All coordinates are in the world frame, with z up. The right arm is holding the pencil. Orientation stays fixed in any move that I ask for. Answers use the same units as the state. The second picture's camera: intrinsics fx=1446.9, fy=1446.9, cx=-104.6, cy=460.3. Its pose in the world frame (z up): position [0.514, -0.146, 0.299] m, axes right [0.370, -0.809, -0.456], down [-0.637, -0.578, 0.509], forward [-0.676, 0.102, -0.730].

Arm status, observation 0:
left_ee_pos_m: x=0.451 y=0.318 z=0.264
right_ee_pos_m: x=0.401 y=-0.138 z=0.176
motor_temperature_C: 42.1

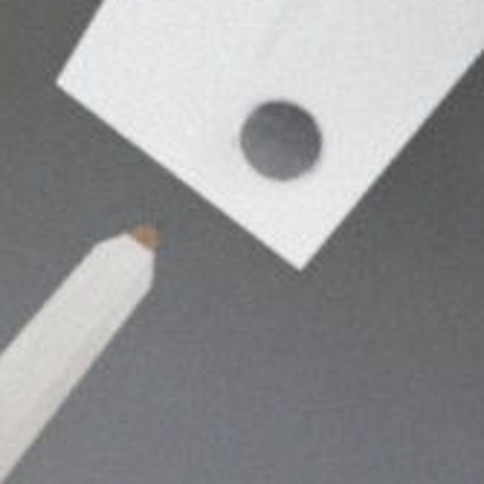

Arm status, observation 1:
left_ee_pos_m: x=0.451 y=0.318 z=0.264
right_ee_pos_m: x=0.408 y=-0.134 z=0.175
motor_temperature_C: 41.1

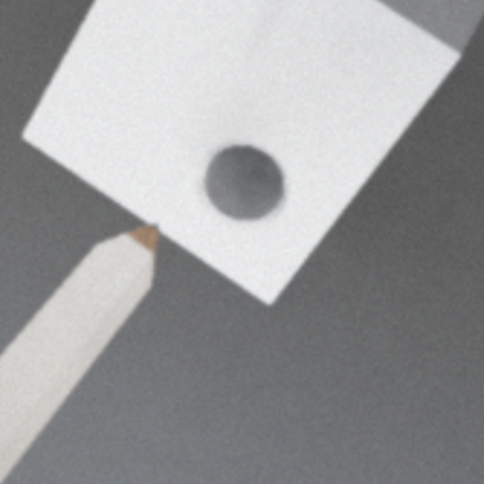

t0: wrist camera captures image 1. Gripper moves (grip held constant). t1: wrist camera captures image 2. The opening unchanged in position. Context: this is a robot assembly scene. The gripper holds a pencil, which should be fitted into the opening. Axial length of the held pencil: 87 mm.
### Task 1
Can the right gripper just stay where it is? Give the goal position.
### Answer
x=0.408 y=-0.134 z=0.175
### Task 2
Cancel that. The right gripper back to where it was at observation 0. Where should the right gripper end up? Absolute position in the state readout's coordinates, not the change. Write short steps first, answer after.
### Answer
Now at x=0.408 y=-0.134 z=0.175
Move by x=-0.007 y=-0.004 z=0.001
x: 0.408 - 0.007 = 0.401
y: -0.134 - 0.004 = -0.138
z: 0.175 + 0.001 = 0.176
Answer: x=0.401 y=-0.138 z=0.176
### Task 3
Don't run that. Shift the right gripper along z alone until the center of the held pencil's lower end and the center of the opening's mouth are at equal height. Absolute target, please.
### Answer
x=0.408 y=-0.134 z=0.163
